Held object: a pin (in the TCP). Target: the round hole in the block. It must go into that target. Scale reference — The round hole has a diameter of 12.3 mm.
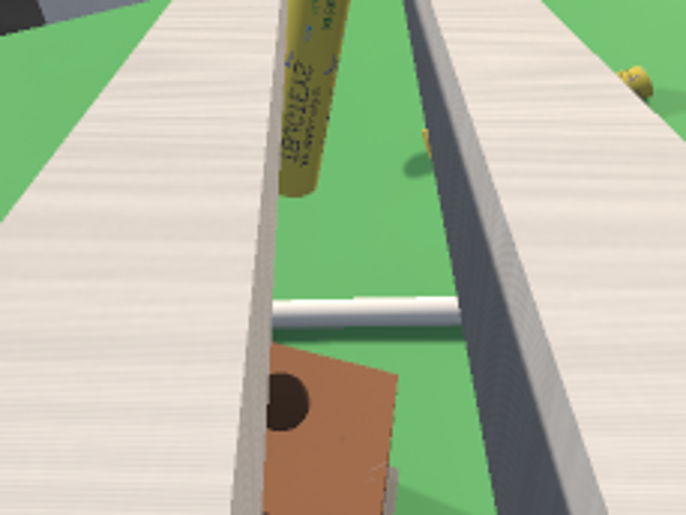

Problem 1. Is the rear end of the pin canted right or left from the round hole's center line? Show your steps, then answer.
Tip at (289, 178)
30 mm back along its center line: (310, 50)
If it were straight, that would be at (292, 55)
The difference has a component of 18.5 px right
At about 5.16 px/mm, that's 18.5 / 5.16 = 3.6 mm
Its rear end leans asin(3.6 / 30) = 7° that way, so its tip points left
Final answer: right
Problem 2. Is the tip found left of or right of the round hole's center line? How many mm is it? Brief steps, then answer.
Tip at (289, 178), round hole at (280, 401)
Gap along the axis ≈ 43.8 mm
Pushed straight in, it lands at (286, 327)
Its miss has a component of 4.2 px right
Scale that way ≈ 4.55 px/mm
Offset = 4.2 / 4.55 = 0.9 mm
Final answer: right, 0.9 mm
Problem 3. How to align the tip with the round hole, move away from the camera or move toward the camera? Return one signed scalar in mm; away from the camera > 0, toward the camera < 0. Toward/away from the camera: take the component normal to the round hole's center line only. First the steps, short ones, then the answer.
Tip at (289, 178), round hole at (280, 401)
Gap along the axis ≈ 43.8 mm
Pushed straight in, it lands at (286, 327)
Its miss has a component of 73.7 px away from the camera
Scale that way ≈ 4.35 px/mm
Offset = 73.7 / 4.35 = 16.9 mm
Final answer: -16.9
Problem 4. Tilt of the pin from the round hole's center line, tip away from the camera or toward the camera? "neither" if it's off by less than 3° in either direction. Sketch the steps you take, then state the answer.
If it were straight, the pin would be seen about 47° from end-on
It's seen about 52° from end-on
Its rear end leans 52 - 47 = 5° away from the camera, so its tip points toward the camera
Final answer: toward
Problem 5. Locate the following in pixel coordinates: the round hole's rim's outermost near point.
(279, 431)
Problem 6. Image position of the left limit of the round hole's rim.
(251, 400)
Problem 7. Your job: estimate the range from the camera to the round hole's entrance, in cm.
18.4 cm
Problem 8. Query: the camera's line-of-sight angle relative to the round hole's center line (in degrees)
34°
